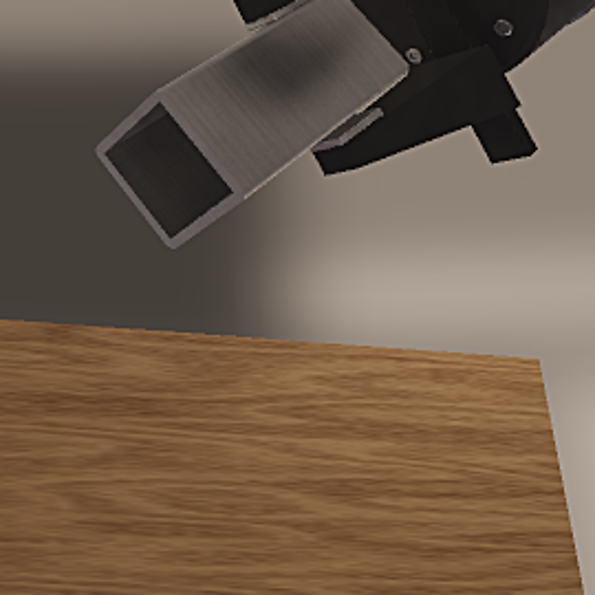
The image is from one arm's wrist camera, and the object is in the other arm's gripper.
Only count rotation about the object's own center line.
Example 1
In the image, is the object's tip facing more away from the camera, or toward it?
toward

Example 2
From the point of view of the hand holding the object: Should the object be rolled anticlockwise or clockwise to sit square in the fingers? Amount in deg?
anticlockwise, 16°

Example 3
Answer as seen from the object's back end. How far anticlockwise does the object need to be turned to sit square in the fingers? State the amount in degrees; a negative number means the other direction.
16

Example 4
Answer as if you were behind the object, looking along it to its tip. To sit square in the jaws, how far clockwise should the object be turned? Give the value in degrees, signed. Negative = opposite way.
-16
